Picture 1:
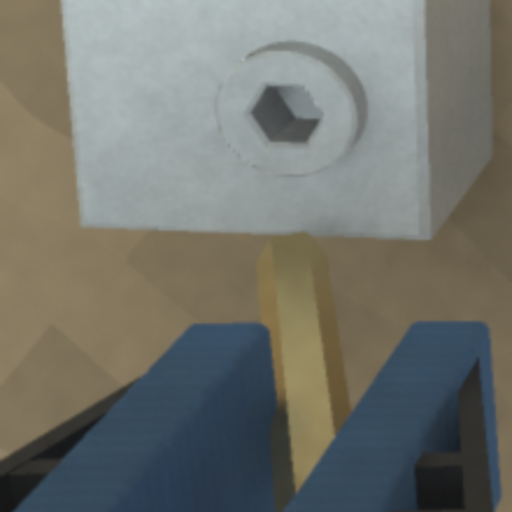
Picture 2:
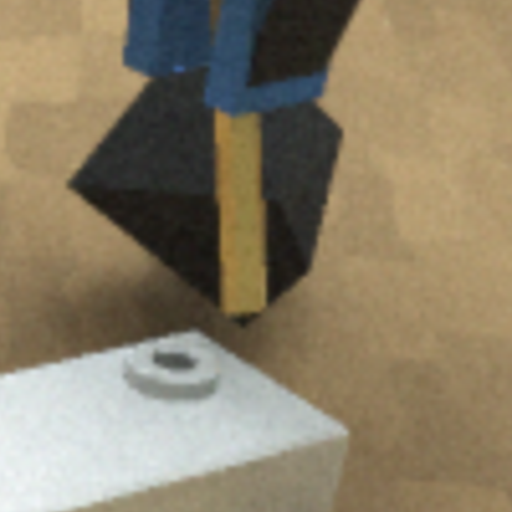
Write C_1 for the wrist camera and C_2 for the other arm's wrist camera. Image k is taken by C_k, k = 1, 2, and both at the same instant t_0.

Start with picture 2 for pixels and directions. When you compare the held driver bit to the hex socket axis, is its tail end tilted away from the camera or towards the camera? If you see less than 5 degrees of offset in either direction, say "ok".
away

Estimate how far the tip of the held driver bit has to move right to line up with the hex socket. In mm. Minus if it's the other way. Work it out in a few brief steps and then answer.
Leading end at [245, 311], hex socket at [174, 359]
Gap along the axis ≈ 4.3 mm
Pushed straight in, it lands at [239, 338]
Its miss has a component of 59.2 px right
Scale that way ≈ 6.95 px/mm
Offset = 59.2 / 6.95 = 8.5 mm
Answer: -8.5

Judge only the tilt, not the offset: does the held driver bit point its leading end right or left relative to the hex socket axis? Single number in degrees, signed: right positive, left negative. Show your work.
Leading end at [245, 311]
20 mm back along its center line: [239, 173]
If it were straight, that would be at [273, 183]
The difference has a component of 34.7 px left
At about 7.17 px/mm, that's 34.7 / 7.17 = 4.8 mm
Its tail end leans asin(4.8 / 20) = 14° that way, so its leading end points right
Answer: 14

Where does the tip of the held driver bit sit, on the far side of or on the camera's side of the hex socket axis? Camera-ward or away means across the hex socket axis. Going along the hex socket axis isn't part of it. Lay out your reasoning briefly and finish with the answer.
Picture 2: leading end at [245, 311], hex socket at [174, 359]
Picture 1: leading end at [291, 256], hex socket at [285, 116]
Let g be the gap along the axis, d the offset away from picture 2's camera, and s the offset to the right in picture 2
s ≈ 8.5 mm
In picture 2 it looks 8.4 mm out along the axis: 0.9 g + 0.44 d - 0.01 s = 8.4
In picture 1 it looks 10.5 mm across the axis (down is positive): 1.0 d = 10.5
Solving: g = 4.3 mm, d = 10.5 mm
Answer: far side
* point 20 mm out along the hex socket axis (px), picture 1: [200, 191]
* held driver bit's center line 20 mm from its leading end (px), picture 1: [302, 350]
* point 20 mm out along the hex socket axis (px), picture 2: [199, 230]
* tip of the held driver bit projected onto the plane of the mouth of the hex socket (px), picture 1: [306, 239]

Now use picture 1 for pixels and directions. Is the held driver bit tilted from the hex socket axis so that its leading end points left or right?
left

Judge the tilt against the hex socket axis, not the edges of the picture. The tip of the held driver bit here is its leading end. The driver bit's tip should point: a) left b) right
b
